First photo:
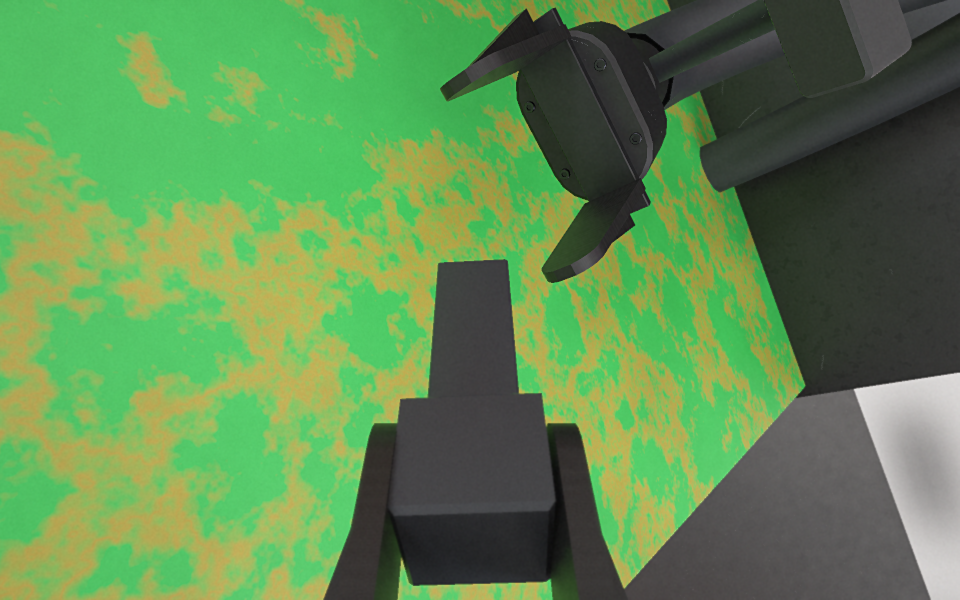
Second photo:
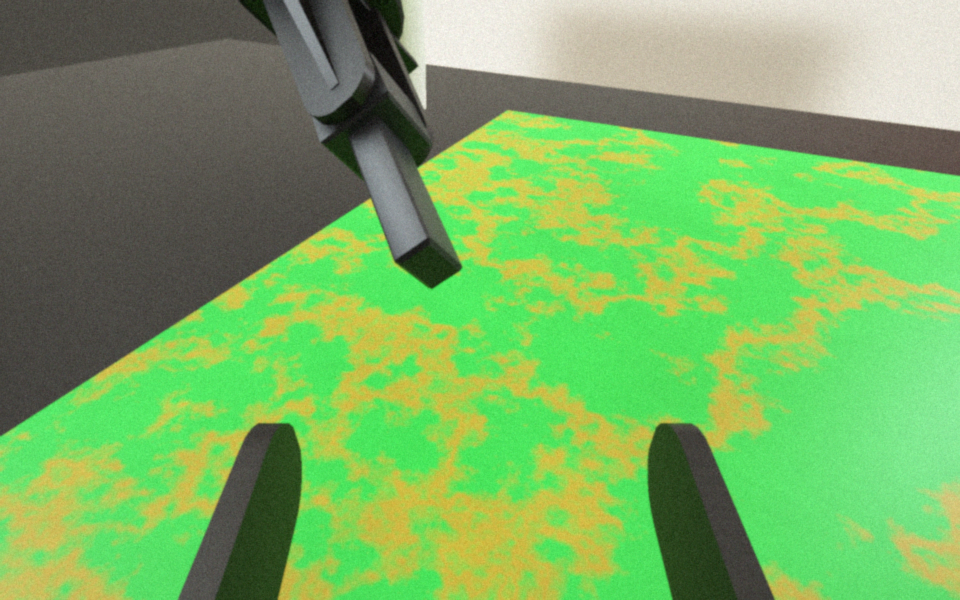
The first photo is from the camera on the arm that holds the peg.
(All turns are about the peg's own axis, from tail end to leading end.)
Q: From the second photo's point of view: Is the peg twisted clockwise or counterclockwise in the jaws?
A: Clockwise
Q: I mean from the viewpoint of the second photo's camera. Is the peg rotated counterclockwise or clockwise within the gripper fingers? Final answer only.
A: Clockwise
